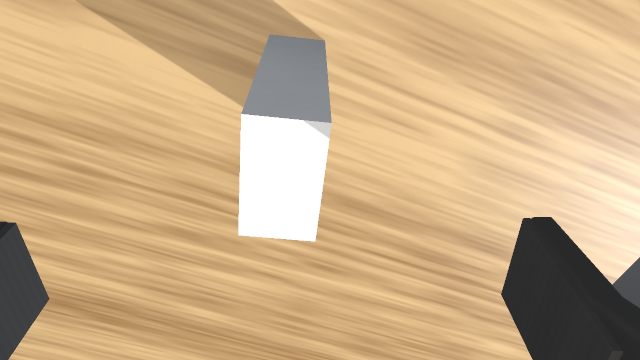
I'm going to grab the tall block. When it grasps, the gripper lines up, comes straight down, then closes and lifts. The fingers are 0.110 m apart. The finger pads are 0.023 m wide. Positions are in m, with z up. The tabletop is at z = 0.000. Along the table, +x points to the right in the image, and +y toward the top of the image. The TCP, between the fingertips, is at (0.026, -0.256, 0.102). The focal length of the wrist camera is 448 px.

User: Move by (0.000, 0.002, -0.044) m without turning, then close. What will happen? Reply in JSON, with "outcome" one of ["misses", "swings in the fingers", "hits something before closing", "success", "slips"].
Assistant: {"outcome": "success"}
